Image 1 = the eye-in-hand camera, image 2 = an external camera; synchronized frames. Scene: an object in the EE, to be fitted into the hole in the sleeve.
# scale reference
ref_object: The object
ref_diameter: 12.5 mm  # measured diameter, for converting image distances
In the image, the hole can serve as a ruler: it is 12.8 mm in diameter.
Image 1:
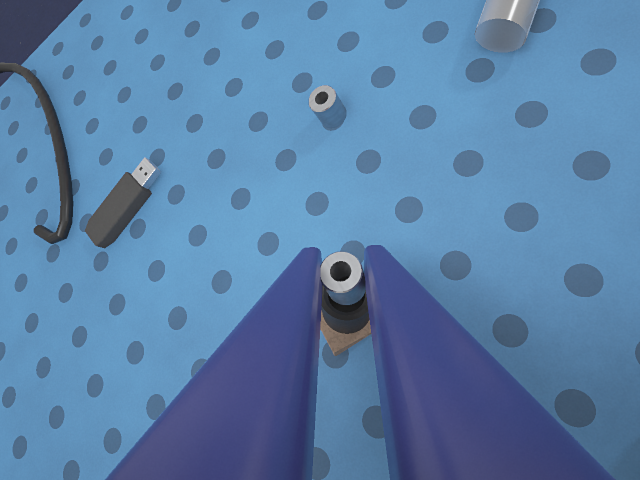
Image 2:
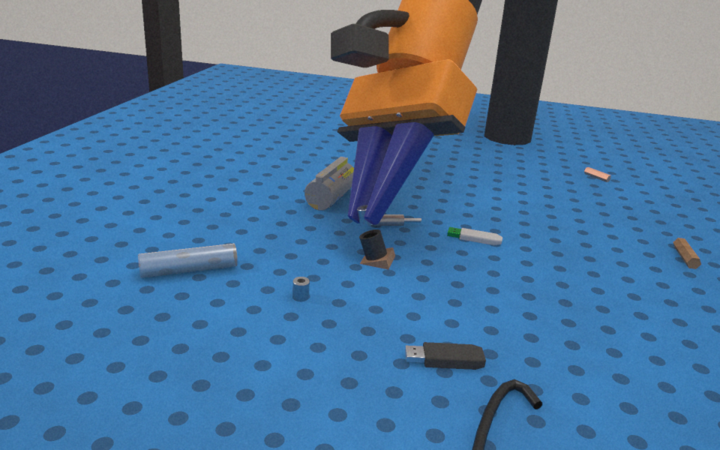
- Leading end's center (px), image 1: (346, 285)
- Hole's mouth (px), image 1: (346, 292)
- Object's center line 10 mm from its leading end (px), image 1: (342, 276)
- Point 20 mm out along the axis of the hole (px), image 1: (345, 271)
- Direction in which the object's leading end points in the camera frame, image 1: [0.17, 0.38, 0.91]
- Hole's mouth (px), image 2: (370, 234)
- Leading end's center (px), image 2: (367, 223)
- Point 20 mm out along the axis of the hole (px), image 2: (363, 212)
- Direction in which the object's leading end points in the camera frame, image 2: [0.17, 0.91, 0.38]
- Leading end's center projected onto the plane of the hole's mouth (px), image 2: (370, 233)
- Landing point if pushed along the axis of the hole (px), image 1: (346, 294)
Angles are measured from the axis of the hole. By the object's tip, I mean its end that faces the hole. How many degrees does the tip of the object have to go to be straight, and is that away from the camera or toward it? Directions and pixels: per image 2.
3°, toward the camera
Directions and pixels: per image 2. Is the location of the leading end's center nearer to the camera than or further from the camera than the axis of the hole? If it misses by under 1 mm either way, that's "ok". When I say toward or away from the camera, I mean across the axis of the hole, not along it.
ok
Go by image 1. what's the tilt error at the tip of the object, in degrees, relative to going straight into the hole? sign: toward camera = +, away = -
-3°
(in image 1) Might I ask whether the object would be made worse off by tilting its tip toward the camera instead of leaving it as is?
No
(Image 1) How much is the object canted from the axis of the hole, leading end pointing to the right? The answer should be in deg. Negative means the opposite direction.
6
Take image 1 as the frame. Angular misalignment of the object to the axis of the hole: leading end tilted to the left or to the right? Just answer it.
Right
